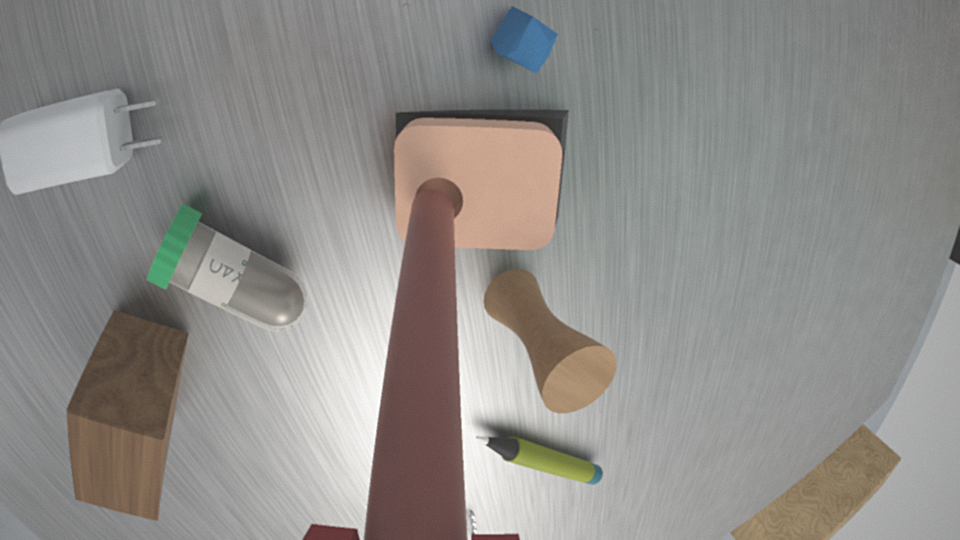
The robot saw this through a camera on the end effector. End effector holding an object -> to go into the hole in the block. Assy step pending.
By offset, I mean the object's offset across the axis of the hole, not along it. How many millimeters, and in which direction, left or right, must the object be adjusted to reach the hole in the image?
1.4 mm, right

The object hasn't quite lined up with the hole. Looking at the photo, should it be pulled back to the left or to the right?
It should be pulled back to the right.

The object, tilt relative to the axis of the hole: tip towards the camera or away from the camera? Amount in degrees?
towards, 1°

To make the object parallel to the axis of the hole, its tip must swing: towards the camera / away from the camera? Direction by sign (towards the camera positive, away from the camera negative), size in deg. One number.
-1

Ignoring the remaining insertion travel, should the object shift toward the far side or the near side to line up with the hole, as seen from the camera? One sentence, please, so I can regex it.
It should shift toward the near side.

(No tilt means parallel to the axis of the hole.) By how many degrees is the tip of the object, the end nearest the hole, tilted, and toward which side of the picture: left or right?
4° to the left

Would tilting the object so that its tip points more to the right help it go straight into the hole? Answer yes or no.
yes

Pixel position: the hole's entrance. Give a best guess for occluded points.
[438, 200]

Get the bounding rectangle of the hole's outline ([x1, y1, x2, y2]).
[414, 177, 463, 223]

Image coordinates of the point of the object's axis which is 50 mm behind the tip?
[427, 285]

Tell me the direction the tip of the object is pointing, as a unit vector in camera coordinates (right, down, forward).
[-0.06, -0.49, 0.87]

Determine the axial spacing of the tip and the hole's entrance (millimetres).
4.1 mm

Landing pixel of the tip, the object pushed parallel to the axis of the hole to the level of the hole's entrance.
[433, 205]

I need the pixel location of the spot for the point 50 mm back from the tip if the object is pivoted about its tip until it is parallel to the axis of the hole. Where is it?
[414, 279]
